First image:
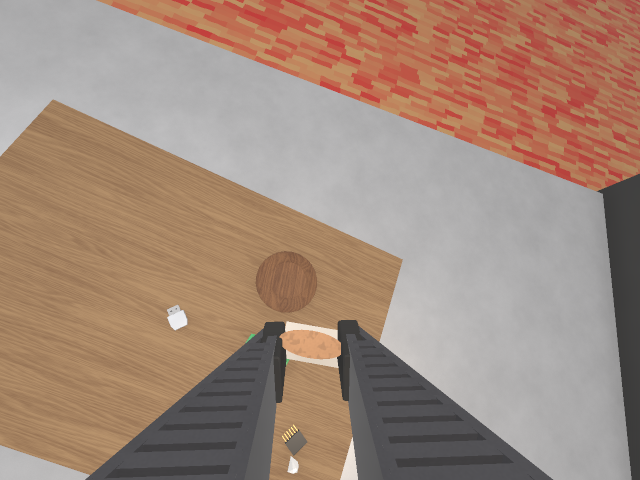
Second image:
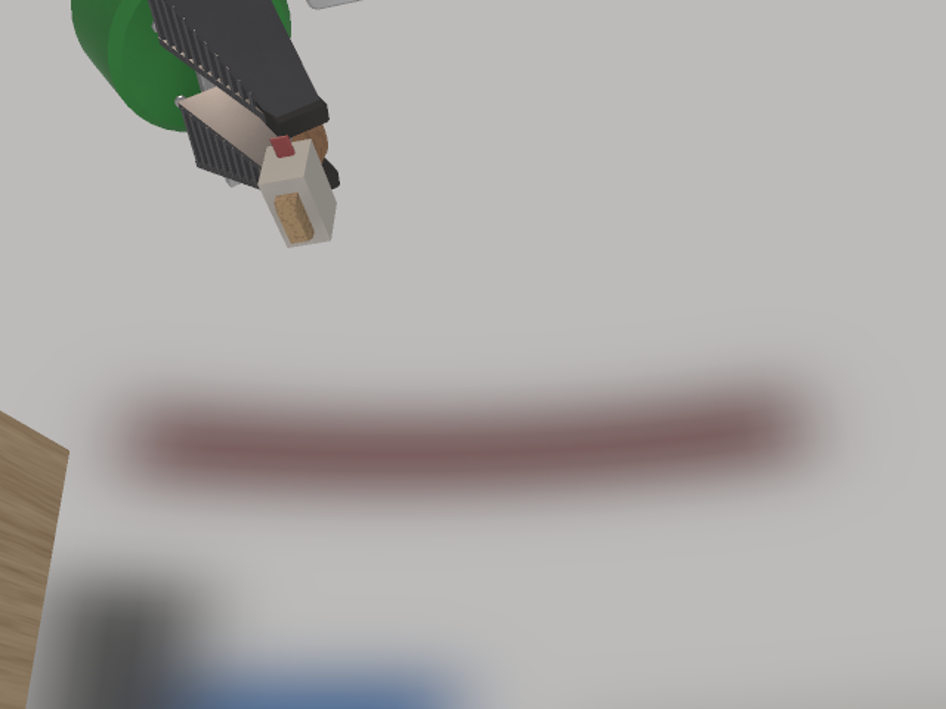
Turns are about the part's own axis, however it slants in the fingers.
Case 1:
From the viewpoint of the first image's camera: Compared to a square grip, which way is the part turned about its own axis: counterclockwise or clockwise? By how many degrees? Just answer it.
Clockwise, 11°
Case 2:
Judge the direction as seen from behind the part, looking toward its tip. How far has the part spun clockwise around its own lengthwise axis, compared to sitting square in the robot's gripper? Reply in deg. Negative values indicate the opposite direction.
11
